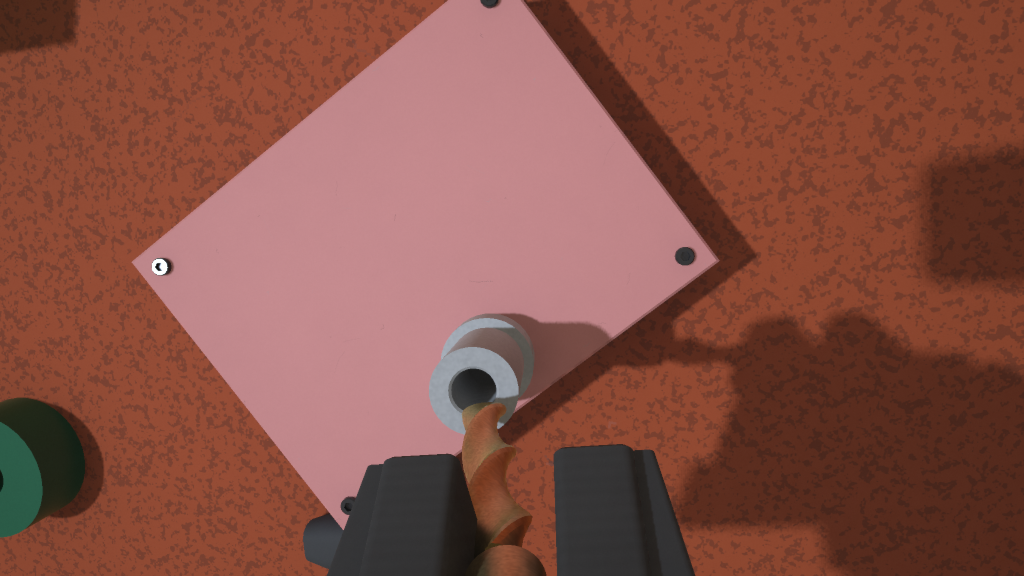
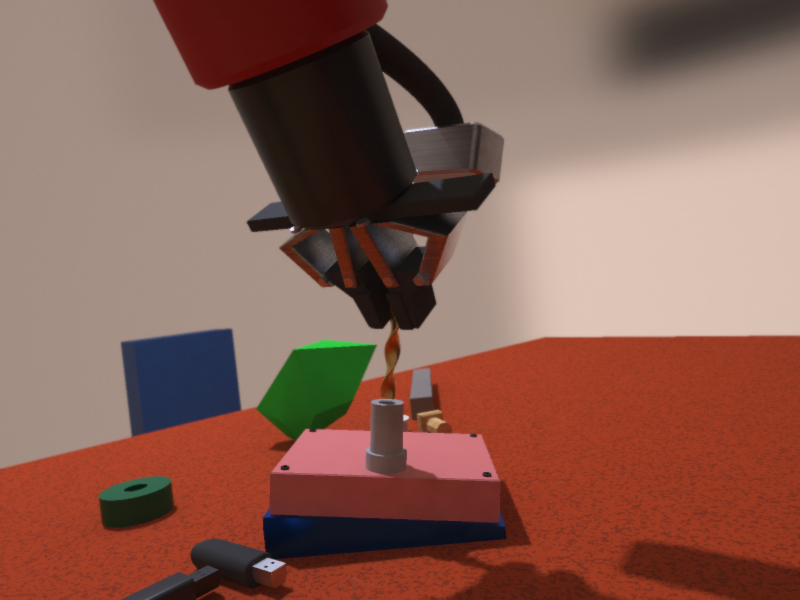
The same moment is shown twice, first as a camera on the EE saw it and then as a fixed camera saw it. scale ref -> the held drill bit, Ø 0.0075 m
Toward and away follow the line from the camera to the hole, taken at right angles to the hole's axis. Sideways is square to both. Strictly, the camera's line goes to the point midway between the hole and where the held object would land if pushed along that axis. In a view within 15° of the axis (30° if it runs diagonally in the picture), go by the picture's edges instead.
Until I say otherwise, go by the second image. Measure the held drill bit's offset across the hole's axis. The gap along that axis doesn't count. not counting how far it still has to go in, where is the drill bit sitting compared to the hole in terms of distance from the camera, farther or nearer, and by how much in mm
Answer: nearer, 3.4 mm
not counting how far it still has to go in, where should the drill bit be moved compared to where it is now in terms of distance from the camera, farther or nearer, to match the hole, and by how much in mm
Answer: farther, 3.4 mm
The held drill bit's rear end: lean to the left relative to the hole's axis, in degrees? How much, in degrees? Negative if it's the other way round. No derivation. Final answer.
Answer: -4.9
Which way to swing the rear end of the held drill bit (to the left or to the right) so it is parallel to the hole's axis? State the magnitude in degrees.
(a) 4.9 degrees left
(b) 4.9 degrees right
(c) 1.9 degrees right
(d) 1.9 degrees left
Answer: a
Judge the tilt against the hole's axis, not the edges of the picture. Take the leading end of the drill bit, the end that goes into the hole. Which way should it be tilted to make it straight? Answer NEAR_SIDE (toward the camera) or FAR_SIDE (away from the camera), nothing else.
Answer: NEAR_SIDE
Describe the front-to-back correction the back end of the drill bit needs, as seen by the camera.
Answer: Leaning away from the camera
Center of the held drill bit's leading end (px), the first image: (484, 412)
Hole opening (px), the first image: (473, 391)
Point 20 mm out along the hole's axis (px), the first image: (456, 426)
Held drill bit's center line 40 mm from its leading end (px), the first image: (498, 532)
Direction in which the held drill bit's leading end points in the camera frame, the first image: [-0.09, -0.11, 0.99]
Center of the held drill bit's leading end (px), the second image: (387, 397)
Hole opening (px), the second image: (387, 402)
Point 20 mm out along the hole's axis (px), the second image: (388, 360)
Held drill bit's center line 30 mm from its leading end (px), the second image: (394, 334)
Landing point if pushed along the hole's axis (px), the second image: (387, 403)
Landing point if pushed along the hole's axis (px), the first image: (486, 407)
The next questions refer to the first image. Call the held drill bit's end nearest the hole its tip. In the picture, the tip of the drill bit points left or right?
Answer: left
